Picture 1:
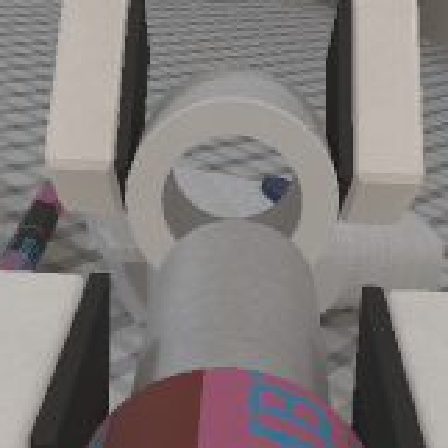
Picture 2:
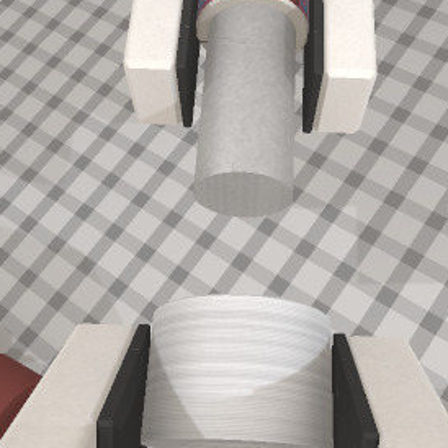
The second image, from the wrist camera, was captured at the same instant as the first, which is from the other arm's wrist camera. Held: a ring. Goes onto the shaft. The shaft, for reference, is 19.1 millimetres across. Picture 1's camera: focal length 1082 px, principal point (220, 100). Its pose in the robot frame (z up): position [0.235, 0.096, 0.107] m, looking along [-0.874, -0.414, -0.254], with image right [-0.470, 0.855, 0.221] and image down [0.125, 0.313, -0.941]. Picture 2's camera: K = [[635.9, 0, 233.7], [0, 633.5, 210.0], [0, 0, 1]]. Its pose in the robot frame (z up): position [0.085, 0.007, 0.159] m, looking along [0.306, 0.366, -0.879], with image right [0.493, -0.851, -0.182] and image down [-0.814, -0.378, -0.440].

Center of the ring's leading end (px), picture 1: (232, 202)
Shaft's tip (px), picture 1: (235, 295)
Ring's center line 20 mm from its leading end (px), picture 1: (233, 161)
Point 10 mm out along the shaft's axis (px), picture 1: (236, 262)
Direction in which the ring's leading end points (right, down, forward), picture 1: [-0.02, 0.24, -0.97]
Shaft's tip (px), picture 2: (242, 196)
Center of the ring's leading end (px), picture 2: (241, 320)
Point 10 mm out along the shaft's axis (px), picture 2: (240, 244)
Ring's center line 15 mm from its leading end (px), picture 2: (238, 411)
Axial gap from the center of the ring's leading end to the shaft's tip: 25.1 mm
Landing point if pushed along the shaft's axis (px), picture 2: (248, 190)
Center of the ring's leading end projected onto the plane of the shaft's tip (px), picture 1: (227, 275)
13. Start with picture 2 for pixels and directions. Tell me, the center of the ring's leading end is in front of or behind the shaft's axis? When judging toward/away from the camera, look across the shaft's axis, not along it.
In front
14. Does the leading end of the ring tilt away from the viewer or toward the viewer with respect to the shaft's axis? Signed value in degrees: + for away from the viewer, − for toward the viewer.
-0.7
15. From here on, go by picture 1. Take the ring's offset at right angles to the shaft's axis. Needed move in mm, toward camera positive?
-2.6 mm
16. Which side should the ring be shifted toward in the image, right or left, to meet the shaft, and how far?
Right, 1.1 mm
